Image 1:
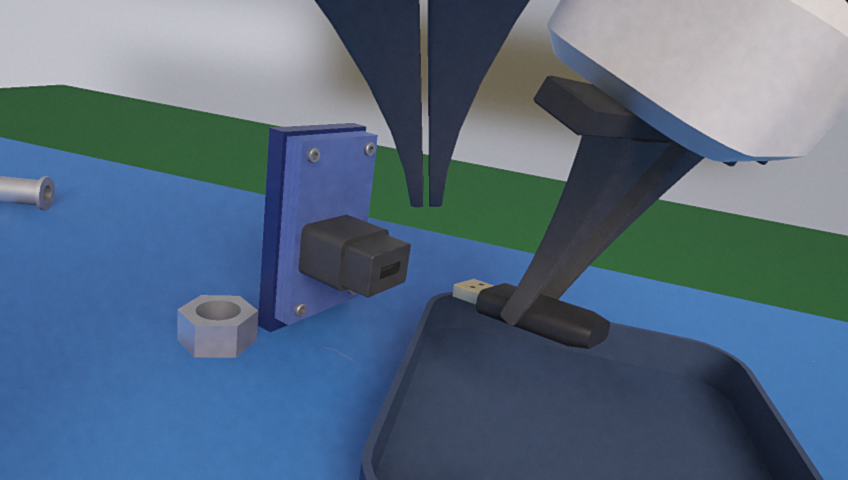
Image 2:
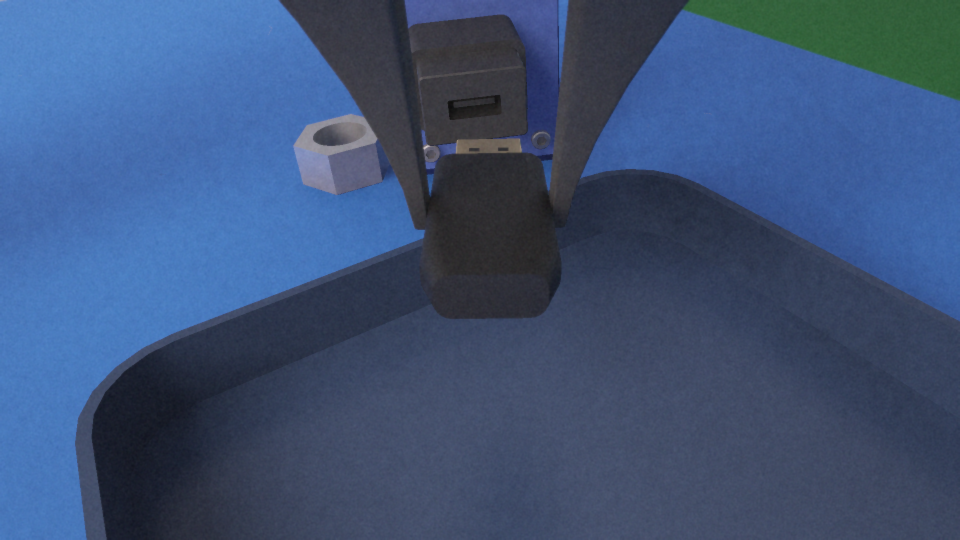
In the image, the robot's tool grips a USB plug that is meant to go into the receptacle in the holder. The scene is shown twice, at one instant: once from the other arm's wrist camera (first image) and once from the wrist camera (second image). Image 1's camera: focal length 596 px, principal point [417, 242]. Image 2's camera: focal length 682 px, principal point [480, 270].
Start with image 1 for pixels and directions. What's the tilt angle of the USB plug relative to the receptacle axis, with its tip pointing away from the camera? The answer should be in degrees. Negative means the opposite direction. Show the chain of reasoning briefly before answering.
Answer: If it were straight, the USB plug would be seen about 65° from end-on
It's seen about 57° from end-on
Its rear end leans 65 - 57 = 8° closer to the camera, so its tip points farther from the camera
=> 8
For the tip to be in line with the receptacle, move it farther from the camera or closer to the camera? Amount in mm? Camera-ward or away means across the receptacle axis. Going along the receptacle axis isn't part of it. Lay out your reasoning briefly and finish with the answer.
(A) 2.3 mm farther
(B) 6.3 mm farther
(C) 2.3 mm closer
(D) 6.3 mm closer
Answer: Image 1: tip at [463, 287], receptacle at [390, 270]
Image 2: tip at [488, 149], receptacle at [474, 107]
Let g be the gap along the axis, d the offset away from image 1's camera, and s the offset downward in image 1
s ≈ -4.3 mm
In image 1 it looks 26.1 mm out along the axis: 0.85 g + 0.53 d + 0.01 s = 26.1
In image 2 it looks 0.6 mm across the axis (right is positive): 0.82 d - 0.57 s = 0.6
Solving: g = 32.2 mm, d = -2.3 mm
=> A
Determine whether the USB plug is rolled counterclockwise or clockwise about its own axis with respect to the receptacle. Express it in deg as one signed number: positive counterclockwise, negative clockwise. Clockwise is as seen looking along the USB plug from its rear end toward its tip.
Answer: -4
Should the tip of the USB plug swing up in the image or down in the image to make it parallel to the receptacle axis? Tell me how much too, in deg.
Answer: up, 2°
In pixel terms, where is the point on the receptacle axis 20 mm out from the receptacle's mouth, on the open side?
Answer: [432, 288]
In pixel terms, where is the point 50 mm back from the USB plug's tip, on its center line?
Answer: [595, 333]
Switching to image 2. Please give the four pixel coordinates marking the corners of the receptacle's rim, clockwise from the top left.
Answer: [447, 100], [500, 94], [501, 114], [449, 120]
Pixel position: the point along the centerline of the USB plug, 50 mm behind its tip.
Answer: [490, 292]
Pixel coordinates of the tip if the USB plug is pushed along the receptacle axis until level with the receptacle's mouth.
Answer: [472, 87]
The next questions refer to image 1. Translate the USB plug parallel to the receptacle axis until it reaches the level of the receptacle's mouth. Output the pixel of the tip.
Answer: [391, 258]
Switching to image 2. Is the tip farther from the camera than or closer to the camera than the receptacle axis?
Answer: closer
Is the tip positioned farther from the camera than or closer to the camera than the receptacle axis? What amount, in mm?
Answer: closer, 4.8 mm
